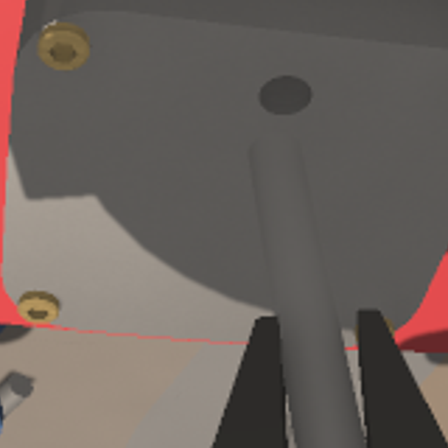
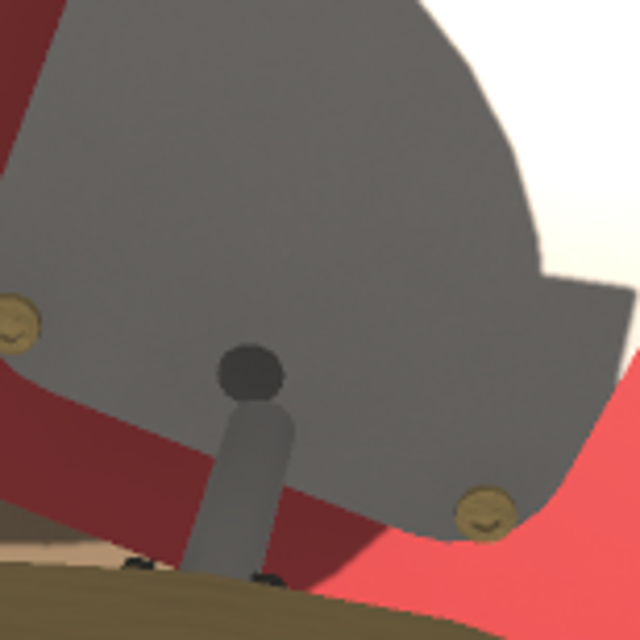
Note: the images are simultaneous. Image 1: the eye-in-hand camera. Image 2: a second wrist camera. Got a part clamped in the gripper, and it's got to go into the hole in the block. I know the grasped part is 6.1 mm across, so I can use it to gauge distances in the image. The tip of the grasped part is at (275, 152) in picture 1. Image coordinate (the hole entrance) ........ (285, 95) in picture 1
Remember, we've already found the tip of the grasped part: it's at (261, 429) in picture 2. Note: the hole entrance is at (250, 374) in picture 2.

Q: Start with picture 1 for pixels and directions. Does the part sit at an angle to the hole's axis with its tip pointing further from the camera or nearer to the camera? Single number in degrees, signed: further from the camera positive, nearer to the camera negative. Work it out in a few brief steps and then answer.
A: Tip at (275, 152)
30 mm back along its center line: (315, 369)
If it were straight, that would be at (299, 378)
The difference has a component of 6.2 px nearer to the camera
At about 5.83 px/mm, that's 6.2 / 5.83 = 1.1 mm
Its rear end leans asin(1.1 / 30) = 2° that way, so its tip points further from the camera
=> 2
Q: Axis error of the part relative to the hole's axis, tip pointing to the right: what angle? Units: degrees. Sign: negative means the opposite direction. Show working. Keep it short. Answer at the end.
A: Tip at (275, 152)
30 mm back along its center line: (315, 369)
If it were straight, that would be at (299, 378)
The difference has a component of 17.2 px to the right
At about 10.87 px/mm, that's 17.2 / 10.87 = 1.6 mm
Its rear end leans asin(1.6 / 30) = 3° that way, so its tip points to the left
=> -3
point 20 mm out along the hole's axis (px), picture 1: (300, 222)
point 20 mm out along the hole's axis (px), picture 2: (229, 477)
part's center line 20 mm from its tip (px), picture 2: (226, 551)
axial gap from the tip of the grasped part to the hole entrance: 9.8 mm
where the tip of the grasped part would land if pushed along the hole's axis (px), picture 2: (269, 382)
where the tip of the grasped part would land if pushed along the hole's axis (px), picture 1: (269, 94)
